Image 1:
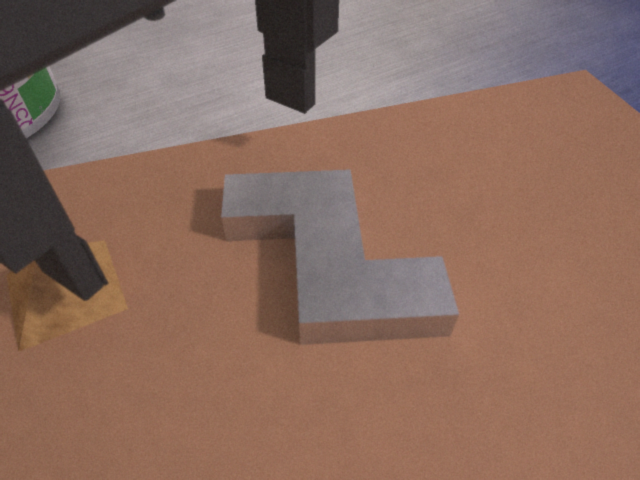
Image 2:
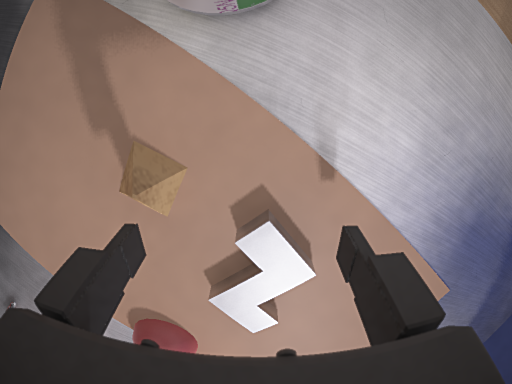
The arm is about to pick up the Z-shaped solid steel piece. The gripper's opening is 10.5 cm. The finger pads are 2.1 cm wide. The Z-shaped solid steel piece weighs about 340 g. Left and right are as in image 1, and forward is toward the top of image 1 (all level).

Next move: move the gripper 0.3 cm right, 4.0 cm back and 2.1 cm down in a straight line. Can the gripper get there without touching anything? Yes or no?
No
